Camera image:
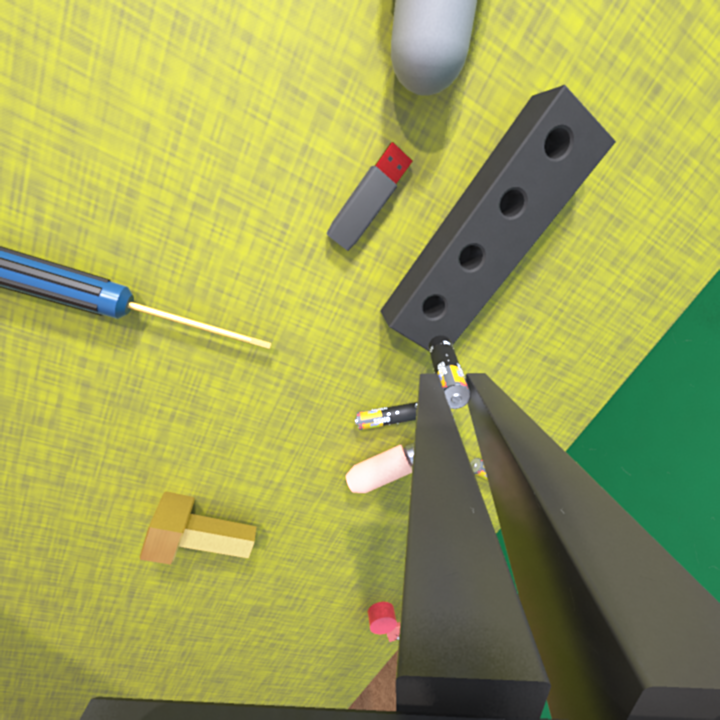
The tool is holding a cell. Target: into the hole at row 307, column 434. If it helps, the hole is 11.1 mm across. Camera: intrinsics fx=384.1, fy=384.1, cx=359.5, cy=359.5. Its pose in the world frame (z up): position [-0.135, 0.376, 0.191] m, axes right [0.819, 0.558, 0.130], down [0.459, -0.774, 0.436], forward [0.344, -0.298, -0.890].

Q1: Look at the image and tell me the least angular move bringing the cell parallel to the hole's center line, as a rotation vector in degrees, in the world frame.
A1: [-7, 8, 0]
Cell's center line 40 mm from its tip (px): (454, 391)

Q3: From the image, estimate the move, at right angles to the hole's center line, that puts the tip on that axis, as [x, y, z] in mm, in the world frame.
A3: [-8.4, 11.7, 0.0]

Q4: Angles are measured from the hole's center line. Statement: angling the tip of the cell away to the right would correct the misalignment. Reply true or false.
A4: false

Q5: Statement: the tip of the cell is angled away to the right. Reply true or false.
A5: true
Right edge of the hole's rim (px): (445, 307)

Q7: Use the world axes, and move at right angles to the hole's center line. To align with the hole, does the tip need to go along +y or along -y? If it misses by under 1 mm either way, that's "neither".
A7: +y
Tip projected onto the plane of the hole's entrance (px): (432, 336)
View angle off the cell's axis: 26.0°

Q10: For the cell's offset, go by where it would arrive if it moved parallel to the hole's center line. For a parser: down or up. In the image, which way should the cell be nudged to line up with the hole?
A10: up

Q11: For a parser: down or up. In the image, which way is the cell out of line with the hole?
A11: down

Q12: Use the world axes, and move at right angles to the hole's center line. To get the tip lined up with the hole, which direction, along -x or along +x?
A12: -x

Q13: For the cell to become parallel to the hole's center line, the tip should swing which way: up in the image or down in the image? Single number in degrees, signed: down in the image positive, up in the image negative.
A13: 0.8
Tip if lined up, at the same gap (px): (442, 315)
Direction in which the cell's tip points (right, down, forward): [0.06, -0.45, 0.89]

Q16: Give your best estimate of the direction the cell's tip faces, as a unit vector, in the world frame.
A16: [0.15, 0.12, -0.98]
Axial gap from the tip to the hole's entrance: 11.5 mm
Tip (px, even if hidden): (439, 345)
